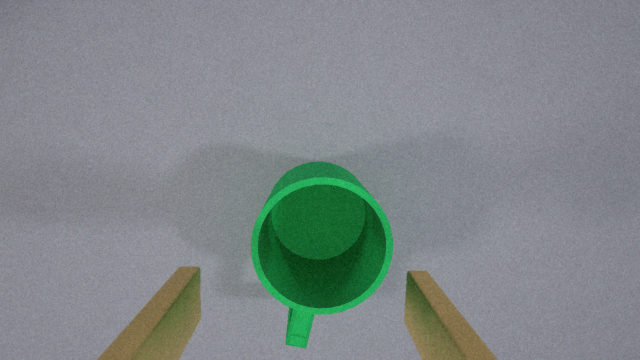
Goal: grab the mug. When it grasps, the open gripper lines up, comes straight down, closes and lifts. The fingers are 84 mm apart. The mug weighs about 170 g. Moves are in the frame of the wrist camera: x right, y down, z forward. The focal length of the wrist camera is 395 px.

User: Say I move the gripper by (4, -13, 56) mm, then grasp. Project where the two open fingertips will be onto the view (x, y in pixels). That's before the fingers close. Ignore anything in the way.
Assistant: (239, 241) and (391, 244)

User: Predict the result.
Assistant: It's held firmly, and lifts cleanly.

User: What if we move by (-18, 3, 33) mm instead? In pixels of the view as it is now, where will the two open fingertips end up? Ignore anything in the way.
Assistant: (183, 279) and (354, 282)

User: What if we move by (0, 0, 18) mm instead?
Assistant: (212, 282) and (396, 285)
